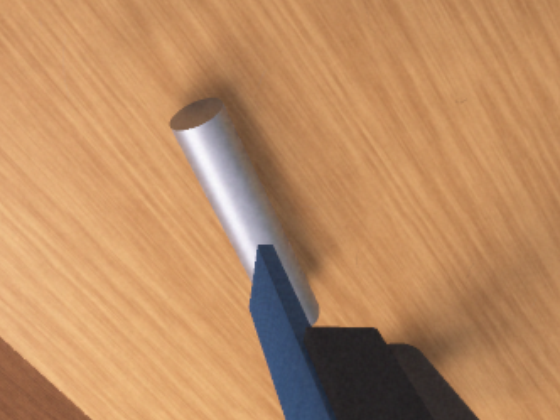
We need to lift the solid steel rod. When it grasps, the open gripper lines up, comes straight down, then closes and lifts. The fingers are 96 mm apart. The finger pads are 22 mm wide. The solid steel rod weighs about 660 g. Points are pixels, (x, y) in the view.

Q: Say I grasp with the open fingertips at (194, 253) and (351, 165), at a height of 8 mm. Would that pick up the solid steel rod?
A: Yes
